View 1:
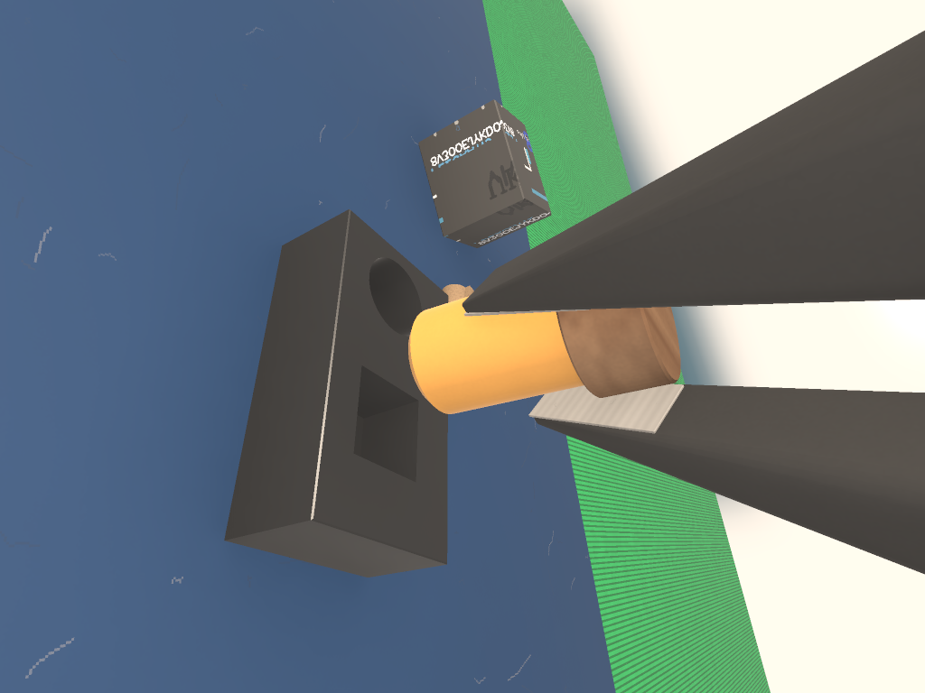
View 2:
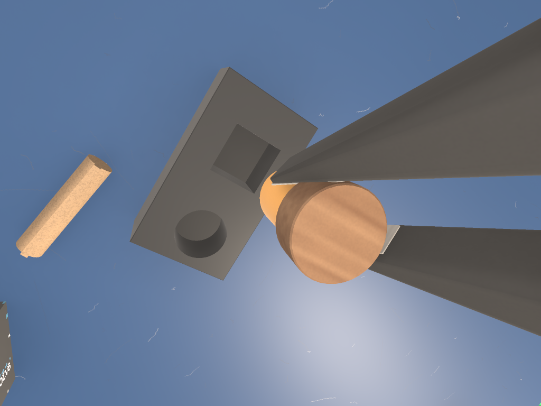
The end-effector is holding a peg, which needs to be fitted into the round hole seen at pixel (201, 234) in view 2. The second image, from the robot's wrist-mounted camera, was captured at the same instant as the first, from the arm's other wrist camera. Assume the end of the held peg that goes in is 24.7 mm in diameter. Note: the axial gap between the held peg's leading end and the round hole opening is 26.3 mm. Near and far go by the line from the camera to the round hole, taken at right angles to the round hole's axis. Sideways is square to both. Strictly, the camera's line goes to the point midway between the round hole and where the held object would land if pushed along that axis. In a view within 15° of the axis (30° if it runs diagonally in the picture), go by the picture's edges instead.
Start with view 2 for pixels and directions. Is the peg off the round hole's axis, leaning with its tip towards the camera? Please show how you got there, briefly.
If it were straight, the peg would be seen about 25° from end-on
It's seen about 22° from end-on
Its tail end leans 25 - 22 = 3° towards the camera, so its tip points away from the camera
Final answer: No
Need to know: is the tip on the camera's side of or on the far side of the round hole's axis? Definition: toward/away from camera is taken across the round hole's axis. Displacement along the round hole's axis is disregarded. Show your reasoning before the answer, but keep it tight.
View 2: tip at (286, 195), round hole at (201, 234)
View 1: tip at (434, 363), round hole at (396, 296)
Let g be the gap along the axis, d the offset away from view 2's camera, and s the offset to the right in view 2
s ≈ 42.6 mm
In view 2 it looks -7.7 mm out along the axis: 0.4 g + 0.87 d - 0.27 s = -7.7
In view 1 it looks 1.7 mm out along the axis: 0.85 g - 0.12 d - 0.51 s = 1.7
Solving: g = 26.5 mm, d = -7.8 mm
Final answer: Camera's side
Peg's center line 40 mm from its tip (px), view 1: (600, 319)
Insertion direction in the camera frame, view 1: [-0.83, 0.30, 0.46]
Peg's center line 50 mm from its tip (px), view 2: (338, 234)
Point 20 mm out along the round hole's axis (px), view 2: (205, 252)
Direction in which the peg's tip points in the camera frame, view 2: [-0.26, -0.25, 0.93]
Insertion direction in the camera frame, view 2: [-0.27, -0.31, 0.91]
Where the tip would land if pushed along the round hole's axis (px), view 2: (270, 180)
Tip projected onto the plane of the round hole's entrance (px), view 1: (349, 393)
